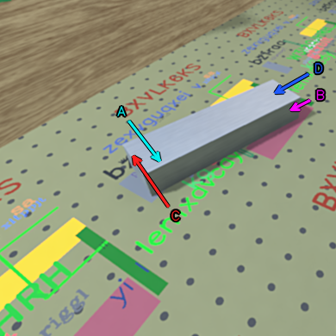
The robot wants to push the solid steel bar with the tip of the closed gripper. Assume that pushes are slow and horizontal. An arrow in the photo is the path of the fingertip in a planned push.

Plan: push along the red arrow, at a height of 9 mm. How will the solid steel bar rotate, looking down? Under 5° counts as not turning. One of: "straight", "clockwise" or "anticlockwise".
clockwise

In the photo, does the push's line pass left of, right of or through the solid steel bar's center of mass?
Left of it

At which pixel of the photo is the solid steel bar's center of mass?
(221, 129)

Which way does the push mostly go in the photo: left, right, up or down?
up

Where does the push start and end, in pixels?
From (168, 206) to (133, 156)
